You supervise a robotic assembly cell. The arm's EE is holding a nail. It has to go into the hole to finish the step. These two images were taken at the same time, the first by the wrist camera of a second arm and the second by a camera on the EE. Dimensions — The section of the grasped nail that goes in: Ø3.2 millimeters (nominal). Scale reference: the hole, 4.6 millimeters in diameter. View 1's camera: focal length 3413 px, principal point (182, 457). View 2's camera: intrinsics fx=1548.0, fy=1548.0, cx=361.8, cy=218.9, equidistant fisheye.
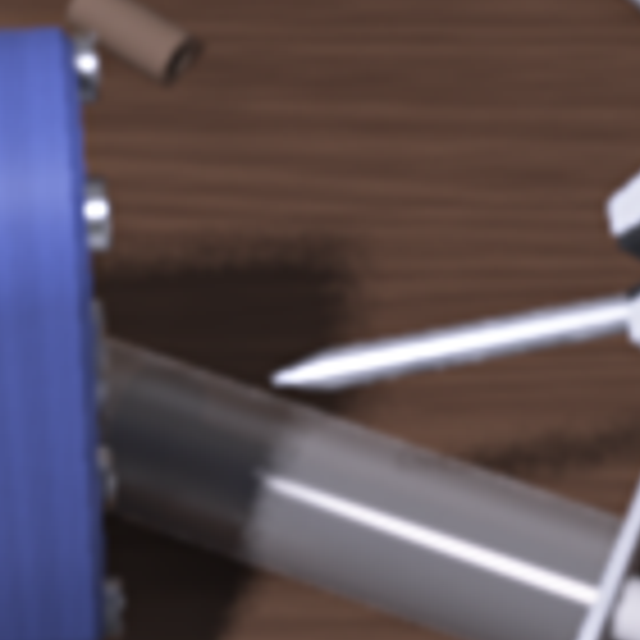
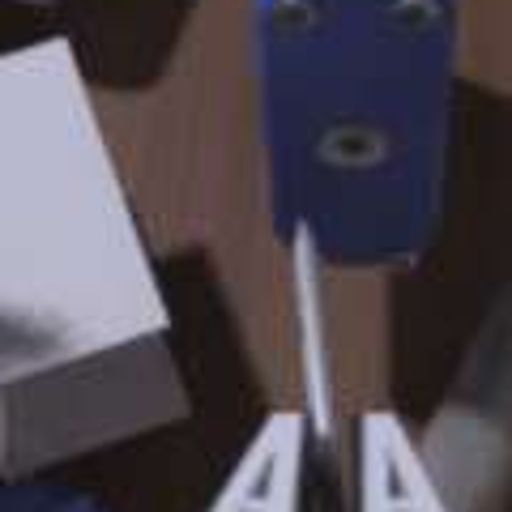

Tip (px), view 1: (273, 380)
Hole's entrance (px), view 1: (106, 357)
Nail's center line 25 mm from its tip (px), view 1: (560, 325)
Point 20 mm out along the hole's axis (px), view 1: (334, 343)
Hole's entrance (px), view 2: (351, 149)
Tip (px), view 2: (302, 221)
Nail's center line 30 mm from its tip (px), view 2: (323, 428)
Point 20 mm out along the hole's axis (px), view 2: (351, 279)
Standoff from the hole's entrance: 13.9 mm
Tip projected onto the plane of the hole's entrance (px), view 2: (304, 131)
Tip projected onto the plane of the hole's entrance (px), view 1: (110, 390)

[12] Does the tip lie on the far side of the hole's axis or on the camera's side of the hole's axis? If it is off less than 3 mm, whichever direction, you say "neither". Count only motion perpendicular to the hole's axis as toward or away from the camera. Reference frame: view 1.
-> Camera's side

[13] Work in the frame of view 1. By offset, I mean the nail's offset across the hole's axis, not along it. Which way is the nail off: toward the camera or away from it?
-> Toward the camera, 7.4 mm.

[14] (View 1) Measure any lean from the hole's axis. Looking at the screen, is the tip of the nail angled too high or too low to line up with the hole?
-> Too low

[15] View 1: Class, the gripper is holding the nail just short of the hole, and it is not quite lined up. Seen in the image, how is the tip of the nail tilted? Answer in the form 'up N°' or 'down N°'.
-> down 7°

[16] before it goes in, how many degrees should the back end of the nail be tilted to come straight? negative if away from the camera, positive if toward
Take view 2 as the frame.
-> -4°

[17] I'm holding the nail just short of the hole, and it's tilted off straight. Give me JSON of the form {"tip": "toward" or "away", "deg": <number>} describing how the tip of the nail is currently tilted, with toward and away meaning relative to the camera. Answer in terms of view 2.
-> {"tip": "away", "deg": 4}
